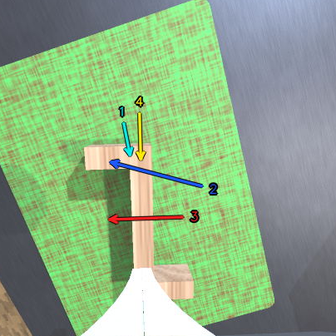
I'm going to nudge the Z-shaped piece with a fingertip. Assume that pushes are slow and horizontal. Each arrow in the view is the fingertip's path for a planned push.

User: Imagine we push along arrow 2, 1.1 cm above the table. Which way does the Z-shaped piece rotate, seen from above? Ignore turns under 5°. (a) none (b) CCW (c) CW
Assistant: b
